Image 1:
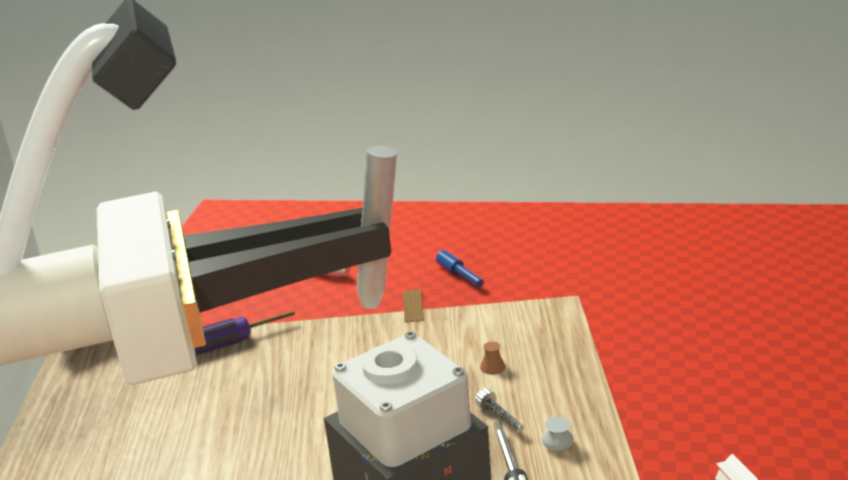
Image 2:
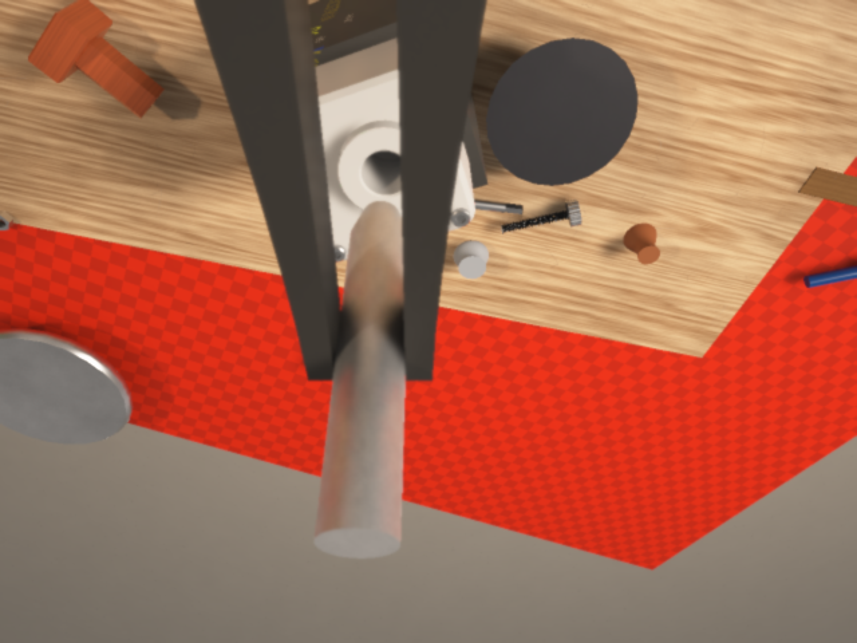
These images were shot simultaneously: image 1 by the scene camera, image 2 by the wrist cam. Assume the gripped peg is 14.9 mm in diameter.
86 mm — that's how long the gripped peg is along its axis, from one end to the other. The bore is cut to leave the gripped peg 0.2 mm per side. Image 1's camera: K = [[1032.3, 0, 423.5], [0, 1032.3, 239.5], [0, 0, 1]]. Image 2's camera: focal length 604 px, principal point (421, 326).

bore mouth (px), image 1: (389, 359)
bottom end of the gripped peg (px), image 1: (369, 304)
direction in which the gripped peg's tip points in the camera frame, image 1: [-0.09, 0.90, 0.44]
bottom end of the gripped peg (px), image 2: (381, 215)
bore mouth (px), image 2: (385, 174)
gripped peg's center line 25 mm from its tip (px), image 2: (376, 285)
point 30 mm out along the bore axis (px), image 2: (380, 224)
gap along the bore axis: 36 mm
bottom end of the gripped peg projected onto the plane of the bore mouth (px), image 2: (387, 154)
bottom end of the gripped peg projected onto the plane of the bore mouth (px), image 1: (376, 361)
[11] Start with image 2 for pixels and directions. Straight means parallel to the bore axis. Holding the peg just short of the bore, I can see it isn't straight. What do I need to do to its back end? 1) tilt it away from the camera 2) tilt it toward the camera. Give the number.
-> 2
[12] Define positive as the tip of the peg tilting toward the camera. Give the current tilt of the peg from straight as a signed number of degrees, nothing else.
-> 10
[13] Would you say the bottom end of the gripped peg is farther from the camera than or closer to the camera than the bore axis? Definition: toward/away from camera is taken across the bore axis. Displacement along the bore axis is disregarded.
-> closer
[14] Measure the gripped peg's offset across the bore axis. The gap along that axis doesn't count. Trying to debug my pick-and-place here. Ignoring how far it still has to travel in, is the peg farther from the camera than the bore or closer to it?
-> Closer
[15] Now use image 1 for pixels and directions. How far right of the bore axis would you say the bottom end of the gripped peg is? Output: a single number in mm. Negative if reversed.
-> -7
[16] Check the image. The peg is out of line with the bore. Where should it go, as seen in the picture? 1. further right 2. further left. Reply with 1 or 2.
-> 1
